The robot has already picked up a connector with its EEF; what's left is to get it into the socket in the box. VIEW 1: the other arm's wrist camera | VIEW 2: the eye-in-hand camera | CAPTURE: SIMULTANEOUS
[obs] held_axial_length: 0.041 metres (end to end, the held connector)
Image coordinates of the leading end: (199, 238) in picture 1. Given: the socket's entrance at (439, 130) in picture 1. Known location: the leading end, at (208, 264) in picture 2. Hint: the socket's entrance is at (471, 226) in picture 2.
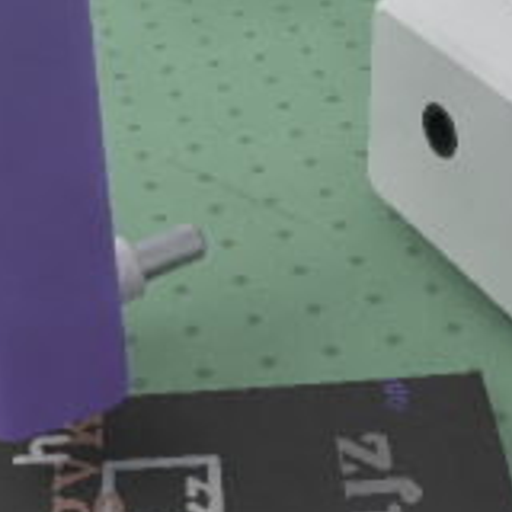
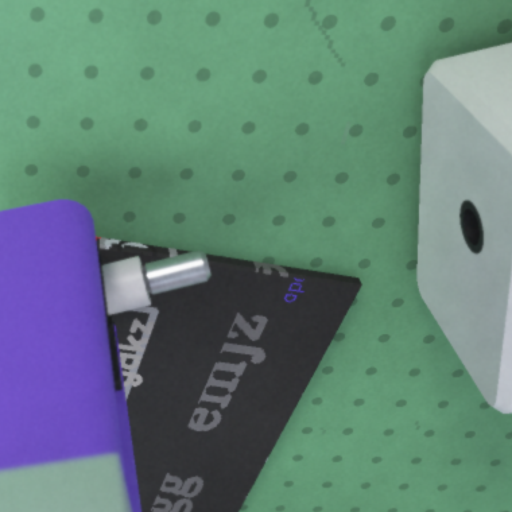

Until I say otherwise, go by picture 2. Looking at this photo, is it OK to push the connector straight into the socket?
No. Tilt the connector's rear end 3° up in the image and 2° closer to the camera, pivoting on its leading end. Shift the connector 2.6 mm down in the image and 3.2 mm closer to the camera. Then slide it straight in.
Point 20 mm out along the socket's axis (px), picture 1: (326, 170)
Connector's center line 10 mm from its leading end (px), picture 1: (136, 264)
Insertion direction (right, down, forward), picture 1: [0.89, -0.31, 0.33]
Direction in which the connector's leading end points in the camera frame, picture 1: [0.86, -0.35, 0.38]
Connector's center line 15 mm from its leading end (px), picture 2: (122, 286)
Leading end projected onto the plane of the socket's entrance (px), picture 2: (460, 212)
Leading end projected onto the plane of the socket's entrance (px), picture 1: (437, 153)
